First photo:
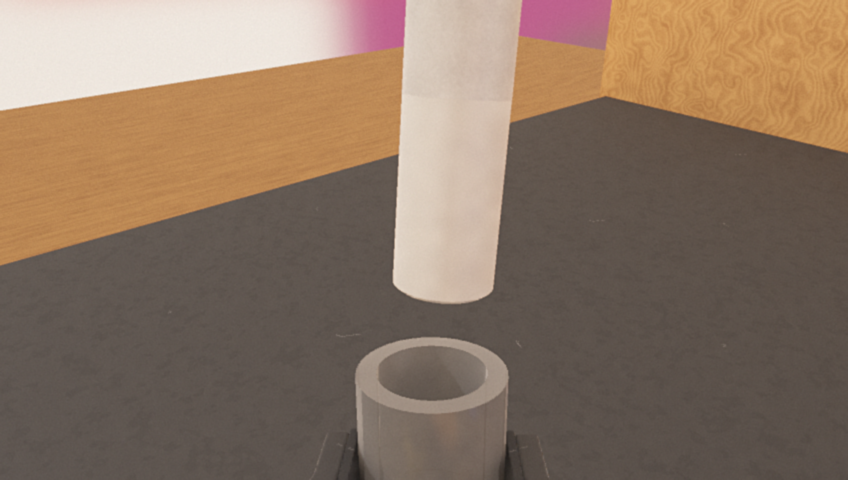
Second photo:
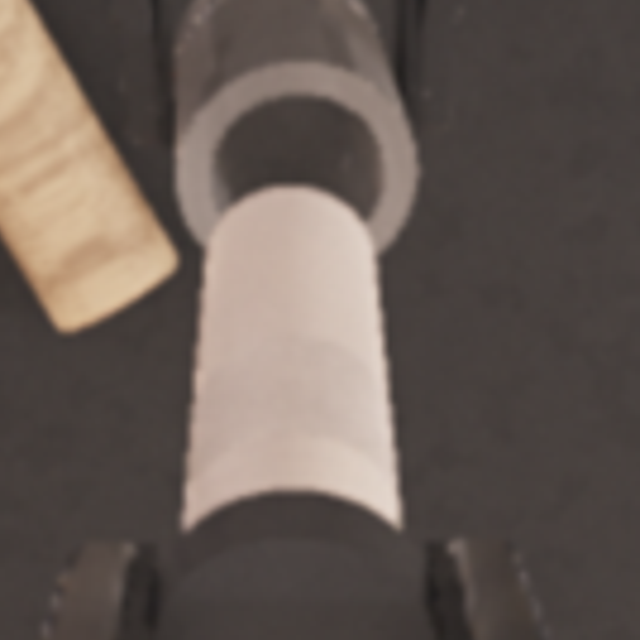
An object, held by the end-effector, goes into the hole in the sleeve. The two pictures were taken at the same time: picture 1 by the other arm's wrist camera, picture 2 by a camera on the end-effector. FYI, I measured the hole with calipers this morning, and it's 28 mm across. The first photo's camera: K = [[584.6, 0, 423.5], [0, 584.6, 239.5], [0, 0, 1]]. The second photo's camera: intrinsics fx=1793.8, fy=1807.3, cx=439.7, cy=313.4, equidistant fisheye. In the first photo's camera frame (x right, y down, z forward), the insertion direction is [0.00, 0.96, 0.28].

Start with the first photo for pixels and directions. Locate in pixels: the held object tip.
(442, 286)
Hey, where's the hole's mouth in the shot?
(431, 370)
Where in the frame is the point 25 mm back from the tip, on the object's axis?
(450, 187)
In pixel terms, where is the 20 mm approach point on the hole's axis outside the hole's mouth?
(431, 296)
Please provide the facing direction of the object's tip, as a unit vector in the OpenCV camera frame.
[-0.06, 0.96, 0.28]
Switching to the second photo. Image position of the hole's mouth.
(297, 176)
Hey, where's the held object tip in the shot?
(290, 261)
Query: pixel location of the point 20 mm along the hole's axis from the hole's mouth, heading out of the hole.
(307, 230)
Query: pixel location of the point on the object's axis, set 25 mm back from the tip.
(290, 342)
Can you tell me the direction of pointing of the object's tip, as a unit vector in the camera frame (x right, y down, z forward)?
[-0.08, -0.46, 0.88]
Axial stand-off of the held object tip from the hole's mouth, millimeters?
21 mm
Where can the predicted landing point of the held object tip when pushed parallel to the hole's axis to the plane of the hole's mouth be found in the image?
(281, 203)
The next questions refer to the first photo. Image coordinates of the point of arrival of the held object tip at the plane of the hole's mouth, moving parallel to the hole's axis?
(442, 362)
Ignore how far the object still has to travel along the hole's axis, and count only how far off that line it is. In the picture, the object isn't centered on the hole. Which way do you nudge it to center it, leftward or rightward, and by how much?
Leftward, 3 mm
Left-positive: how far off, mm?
-3 mm
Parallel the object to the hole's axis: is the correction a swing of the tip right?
Yes
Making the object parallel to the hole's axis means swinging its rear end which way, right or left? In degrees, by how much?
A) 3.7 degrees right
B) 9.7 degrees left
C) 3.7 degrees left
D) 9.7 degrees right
C
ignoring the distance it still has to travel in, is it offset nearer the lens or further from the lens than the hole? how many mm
further from the lens, 4 mm
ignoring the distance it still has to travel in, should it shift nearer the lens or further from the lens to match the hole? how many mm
nearer the lens, 4 mm
